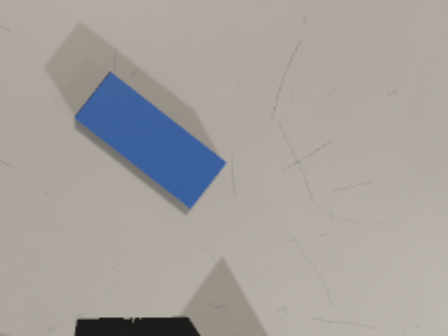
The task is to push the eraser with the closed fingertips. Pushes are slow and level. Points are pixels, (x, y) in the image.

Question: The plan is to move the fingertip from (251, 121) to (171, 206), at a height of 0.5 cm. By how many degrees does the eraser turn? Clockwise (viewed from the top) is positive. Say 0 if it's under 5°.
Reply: 56
